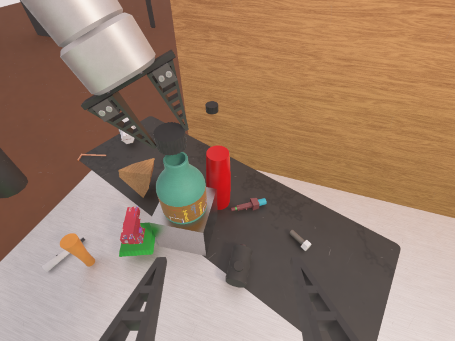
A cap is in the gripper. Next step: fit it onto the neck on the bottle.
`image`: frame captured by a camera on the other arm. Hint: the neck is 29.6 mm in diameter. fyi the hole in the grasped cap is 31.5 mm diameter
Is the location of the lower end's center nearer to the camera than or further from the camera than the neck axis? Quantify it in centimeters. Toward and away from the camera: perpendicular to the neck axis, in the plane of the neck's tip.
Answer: further, 0.8 cm
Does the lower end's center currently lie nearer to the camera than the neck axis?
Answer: no
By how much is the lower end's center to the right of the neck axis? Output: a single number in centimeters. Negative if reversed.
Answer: -0.1
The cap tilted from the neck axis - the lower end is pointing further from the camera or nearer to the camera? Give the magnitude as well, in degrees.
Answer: further, 1.1°
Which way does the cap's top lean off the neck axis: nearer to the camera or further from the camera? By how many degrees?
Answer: nearer, 1.1°
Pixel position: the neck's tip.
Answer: (175, 158)
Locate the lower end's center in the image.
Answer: (172, 145)
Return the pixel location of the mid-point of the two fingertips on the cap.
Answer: (171, 138)
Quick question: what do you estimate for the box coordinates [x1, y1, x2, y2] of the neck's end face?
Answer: [163, 150, 187, 167]
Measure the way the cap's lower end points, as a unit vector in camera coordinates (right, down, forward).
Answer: [-0.02, 0.67, 0.74]
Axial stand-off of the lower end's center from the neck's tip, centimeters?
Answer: 1.6 cm
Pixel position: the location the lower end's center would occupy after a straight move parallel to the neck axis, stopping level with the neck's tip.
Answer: (174, 154)
